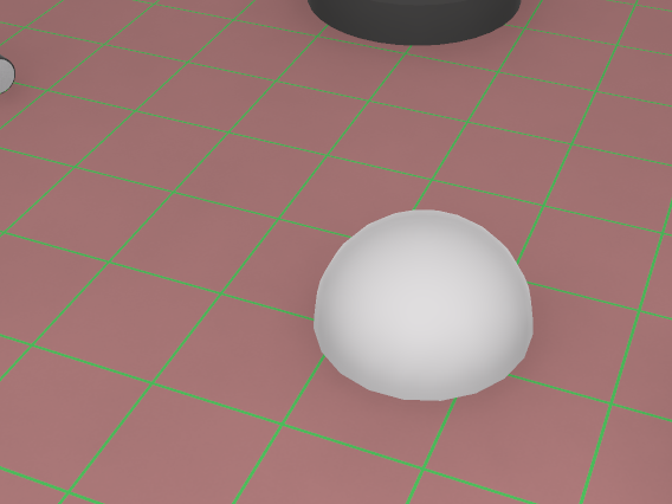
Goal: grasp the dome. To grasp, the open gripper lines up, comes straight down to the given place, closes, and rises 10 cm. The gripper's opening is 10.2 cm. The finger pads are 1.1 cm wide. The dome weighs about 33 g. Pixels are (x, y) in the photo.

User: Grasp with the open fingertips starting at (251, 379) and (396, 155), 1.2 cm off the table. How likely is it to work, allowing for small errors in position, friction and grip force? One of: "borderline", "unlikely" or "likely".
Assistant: unlikely
